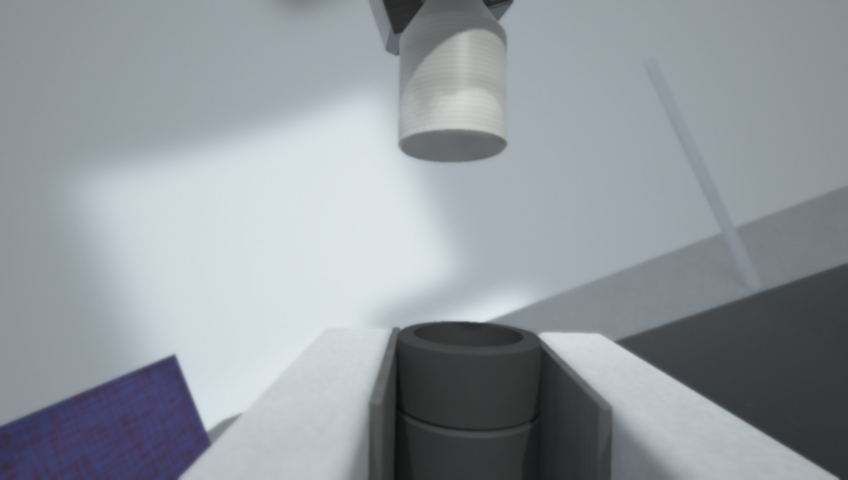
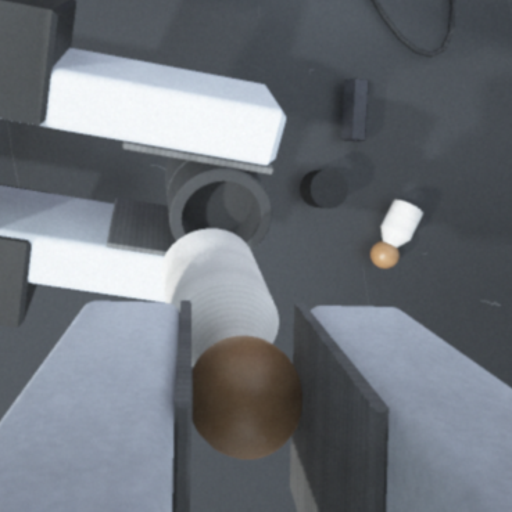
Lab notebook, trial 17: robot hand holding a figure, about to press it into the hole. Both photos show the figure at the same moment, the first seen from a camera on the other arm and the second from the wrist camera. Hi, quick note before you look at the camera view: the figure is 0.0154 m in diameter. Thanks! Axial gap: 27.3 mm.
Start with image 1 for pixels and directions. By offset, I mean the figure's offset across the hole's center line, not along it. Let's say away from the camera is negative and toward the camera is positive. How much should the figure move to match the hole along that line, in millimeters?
-7.0 mm
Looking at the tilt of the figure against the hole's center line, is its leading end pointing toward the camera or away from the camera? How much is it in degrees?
Toward, 3 degrees
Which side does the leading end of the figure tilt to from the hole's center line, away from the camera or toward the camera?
Toward
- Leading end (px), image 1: (451, 150)
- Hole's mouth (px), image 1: (467, 333)
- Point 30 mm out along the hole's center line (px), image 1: (471, 143)
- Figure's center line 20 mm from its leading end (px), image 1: (452, 15)
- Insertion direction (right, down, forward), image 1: [-0.02, 1.00, -0.03]
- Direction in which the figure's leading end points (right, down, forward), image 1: [-0.01, 1.00, -0.07]
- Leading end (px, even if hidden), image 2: (207, 268)
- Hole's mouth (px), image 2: (221, 217)
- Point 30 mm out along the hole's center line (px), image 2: (245, 300)
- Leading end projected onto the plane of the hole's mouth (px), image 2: (193, 198)
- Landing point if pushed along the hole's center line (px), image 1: (448, 343)
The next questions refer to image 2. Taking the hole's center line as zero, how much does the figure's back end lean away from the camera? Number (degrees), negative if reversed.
+1
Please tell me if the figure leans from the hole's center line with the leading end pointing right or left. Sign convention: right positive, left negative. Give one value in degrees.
-3
